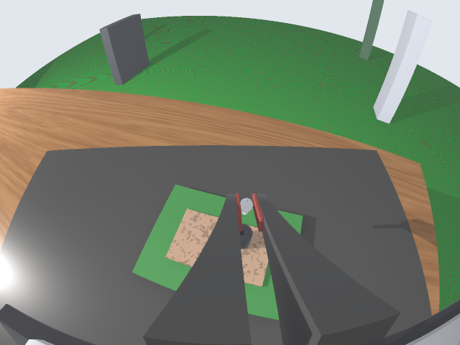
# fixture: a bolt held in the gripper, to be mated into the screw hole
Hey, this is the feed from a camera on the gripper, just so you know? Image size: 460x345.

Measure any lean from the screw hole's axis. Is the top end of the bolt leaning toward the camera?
Yes
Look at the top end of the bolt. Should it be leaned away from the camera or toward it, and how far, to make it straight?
Away from the camera, 19.3 degrees
